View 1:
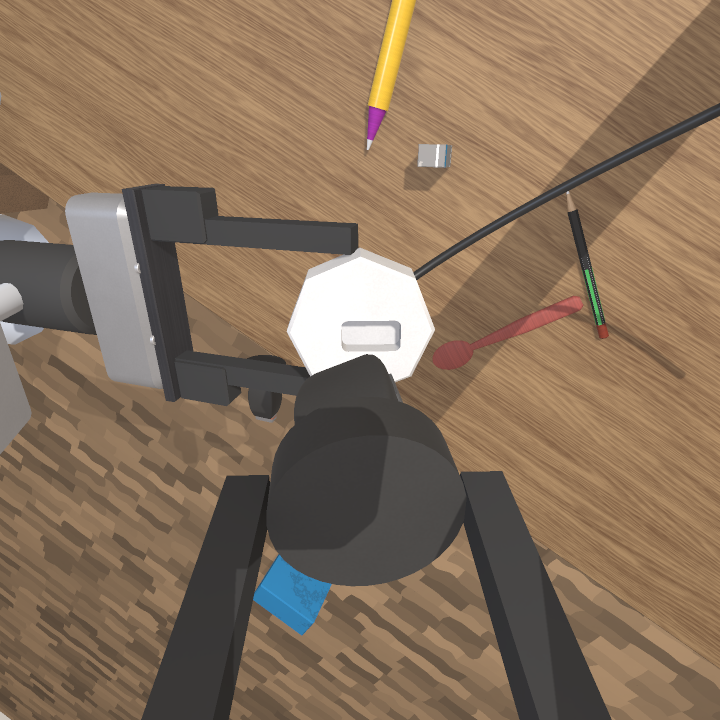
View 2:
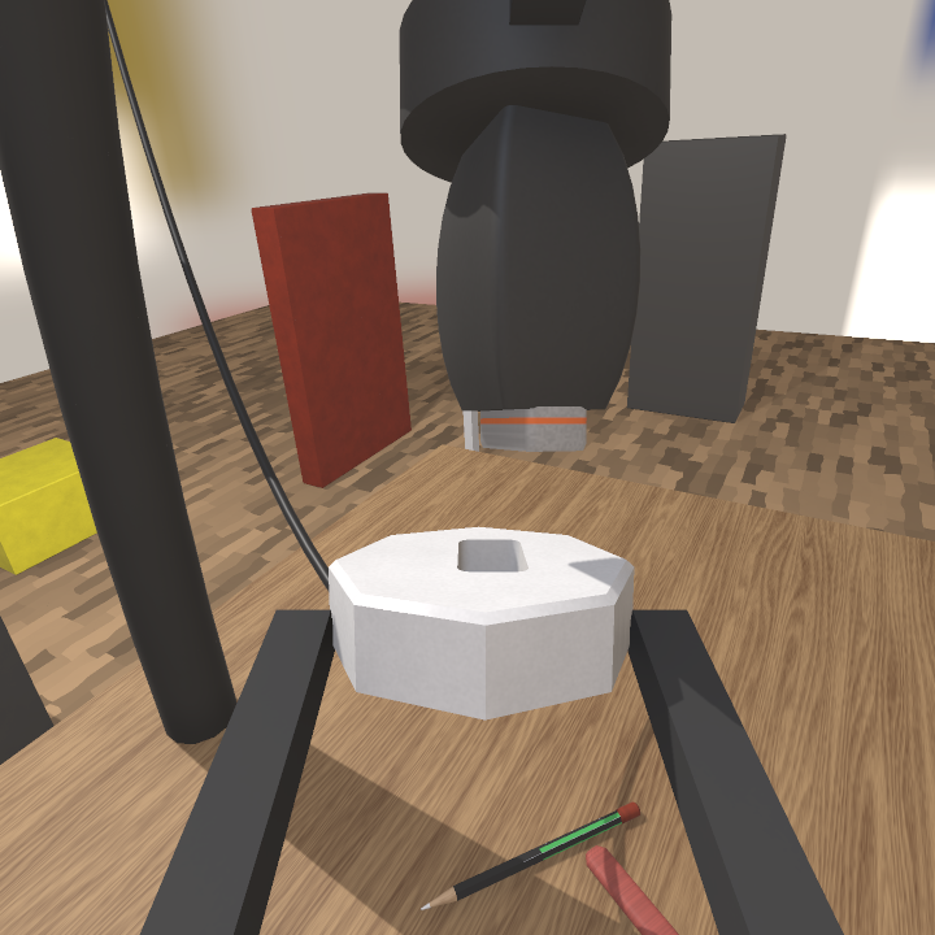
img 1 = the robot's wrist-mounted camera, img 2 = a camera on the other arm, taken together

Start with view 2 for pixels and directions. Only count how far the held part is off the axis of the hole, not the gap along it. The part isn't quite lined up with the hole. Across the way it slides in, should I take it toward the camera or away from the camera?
away
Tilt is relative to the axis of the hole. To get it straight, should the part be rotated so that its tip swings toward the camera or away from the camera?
Away from the camera
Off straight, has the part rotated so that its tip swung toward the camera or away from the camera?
Toward the camera
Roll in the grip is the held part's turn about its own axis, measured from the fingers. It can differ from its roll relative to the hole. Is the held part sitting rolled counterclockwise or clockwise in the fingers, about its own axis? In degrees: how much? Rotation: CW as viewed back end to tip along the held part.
counterclockwise, 21 degrees
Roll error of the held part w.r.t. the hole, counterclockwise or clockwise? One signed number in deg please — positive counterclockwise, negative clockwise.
21
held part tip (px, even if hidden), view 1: [348, 377]
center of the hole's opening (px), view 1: [371, 336]
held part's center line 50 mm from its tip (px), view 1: [360, 465]
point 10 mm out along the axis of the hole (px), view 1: [372, 347]
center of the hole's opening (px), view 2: [491, 554]
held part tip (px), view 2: [529, 449]
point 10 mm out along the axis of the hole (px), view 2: [491, 504]
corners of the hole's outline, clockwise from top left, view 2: [458, 539], [519, 539], [529, 571], [457, 571]
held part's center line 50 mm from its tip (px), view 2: [531, 158]
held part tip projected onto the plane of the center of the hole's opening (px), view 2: [528, 567]
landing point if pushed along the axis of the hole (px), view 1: [348, 351]
